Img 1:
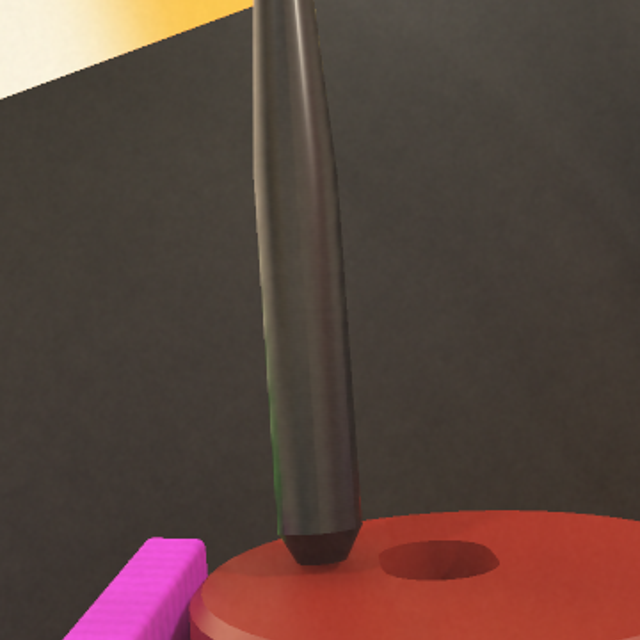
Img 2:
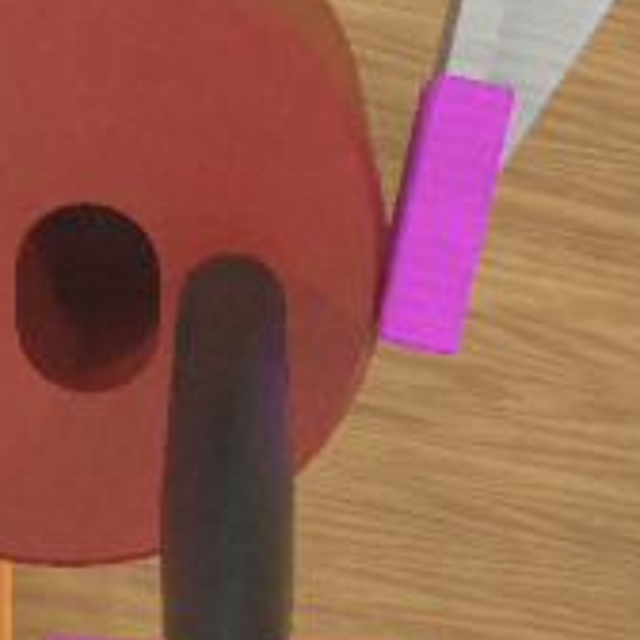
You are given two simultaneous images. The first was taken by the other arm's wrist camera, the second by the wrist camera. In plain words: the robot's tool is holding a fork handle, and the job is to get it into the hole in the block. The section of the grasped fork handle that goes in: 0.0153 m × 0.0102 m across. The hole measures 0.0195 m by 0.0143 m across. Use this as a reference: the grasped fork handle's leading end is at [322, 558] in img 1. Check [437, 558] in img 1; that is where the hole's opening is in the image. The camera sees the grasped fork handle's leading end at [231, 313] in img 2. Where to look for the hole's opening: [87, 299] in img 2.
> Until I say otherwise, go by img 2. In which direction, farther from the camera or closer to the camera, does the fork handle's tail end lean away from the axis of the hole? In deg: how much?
5° farther
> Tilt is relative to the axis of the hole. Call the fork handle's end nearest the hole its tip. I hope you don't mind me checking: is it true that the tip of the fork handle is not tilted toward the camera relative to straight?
No
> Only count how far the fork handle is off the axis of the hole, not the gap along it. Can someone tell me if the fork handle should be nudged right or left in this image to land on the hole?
It should be nudged left.
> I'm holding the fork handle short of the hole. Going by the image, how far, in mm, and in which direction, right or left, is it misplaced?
14.0 mm, right
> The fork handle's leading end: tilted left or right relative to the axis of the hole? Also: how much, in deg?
2° left
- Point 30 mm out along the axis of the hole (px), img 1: [426, 316]
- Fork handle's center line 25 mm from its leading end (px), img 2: [229, 420]
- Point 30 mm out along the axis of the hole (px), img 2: [52, 398]
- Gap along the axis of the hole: 0.9 mm
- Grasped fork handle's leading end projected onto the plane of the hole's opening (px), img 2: [232, 310]
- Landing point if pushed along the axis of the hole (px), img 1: [322, 565]
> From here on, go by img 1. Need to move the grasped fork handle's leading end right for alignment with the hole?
Yes
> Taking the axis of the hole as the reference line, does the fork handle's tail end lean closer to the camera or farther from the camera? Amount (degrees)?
5° farther
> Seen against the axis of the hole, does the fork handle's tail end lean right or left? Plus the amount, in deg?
1° left
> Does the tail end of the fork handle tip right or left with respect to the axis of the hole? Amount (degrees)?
1° left
